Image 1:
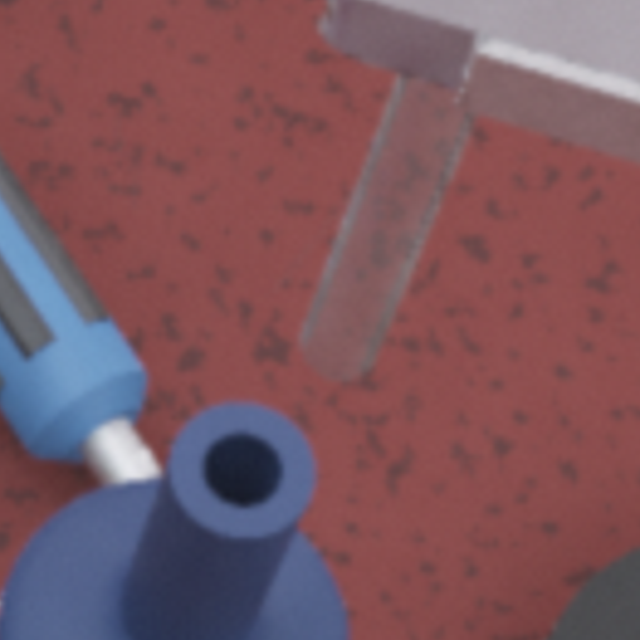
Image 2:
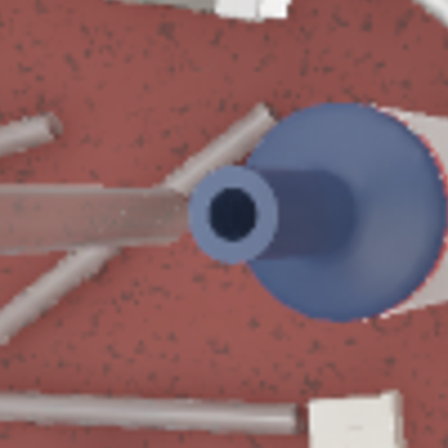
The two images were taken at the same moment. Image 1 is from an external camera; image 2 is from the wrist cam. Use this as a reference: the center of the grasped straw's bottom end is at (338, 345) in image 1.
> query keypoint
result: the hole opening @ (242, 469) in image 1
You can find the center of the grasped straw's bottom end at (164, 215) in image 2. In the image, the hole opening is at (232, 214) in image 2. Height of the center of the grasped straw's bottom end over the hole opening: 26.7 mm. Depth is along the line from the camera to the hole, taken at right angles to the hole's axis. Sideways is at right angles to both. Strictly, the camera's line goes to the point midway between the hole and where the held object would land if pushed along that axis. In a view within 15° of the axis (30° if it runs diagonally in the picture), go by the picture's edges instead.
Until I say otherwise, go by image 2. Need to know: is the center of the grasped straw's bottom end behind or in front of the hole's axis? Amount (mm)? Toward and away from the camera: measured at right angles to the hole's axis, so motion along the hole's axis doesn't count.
In front, 3 mm

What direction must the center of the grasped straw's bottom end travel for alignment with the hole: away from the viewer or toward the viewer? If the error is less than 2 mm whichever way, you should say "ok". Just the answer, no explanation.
Away
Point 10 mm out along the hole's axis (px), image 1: (262, 421)
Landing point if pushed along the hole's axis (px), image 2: (256, 213)
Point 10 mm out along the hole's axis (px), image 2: (199, 215)
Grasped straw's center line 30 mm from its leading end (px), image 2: (20, 220)
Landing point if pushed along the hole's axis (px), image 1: (281, 480)
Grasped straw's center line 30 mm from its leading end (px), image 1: (409, 167)
